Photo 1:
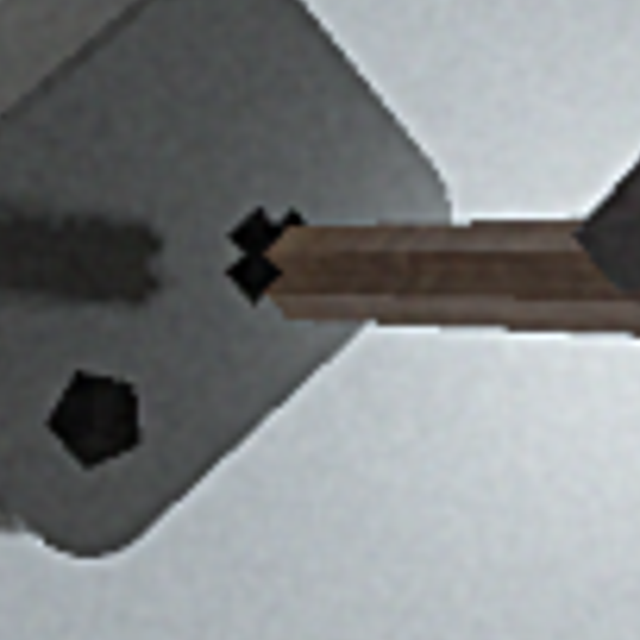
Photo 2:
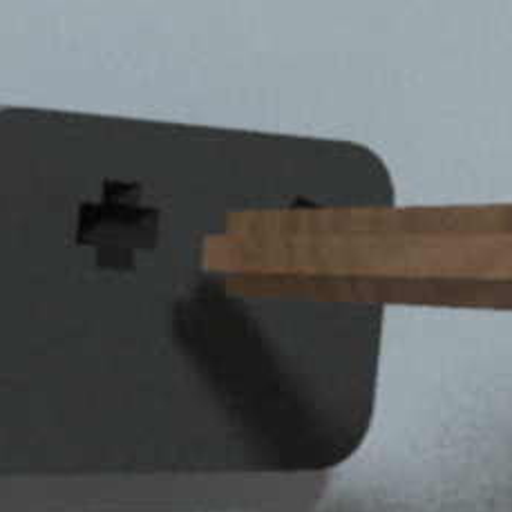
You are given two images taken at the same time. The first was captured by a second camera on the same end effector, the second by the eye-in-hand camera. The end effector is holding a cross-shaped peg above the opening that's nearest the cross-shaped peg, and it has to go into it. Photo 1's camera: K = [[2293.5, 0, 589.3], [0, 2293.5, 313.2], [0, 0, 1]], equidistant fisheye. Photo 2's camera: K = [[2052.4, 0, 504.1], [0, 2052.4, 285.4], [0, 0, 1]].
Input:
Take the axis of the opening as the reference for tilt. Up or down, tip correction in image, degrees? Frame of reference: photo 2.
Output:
Up 4°

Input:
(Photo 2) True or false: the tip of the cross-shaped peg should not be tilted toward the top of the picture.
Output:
False

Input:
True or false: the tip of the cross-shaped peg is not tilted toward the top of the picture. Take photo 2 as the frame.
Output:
True

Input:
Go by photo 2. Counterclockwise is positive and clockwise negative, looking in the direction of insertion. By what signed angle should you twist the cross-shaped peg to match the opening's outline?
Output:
-3°

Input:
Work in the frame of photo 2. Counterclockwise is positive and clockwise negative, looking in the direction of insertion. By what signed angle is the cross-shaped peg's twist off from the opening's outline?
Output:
+3°

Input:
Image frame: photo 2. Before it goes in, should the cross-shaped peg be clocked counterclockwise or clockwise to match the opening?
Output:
clockwise

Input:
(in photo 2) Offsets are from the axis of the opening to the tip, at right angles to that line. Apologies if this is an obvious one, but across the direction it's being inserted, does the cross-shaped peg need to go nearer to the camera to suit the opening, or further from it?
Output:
nearer

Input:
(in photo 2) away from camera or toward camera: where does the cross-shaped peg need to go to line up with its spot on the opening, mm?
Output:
toward camera, 3 mm

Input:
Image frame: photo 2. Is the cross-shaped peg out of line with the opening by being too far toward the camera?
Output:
No

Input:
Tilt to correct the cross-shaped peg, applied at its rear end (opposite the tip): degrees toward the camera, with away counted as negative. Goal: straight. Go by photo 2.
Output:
-7°

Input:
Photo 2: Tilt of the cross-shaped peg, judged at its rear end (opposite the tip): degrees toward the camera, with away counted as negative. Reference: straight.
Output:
7°

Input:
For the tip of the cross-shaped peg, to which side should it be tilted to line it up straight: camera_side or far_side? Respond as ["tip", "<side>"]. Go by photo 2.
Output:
["tip", "camera_side"]
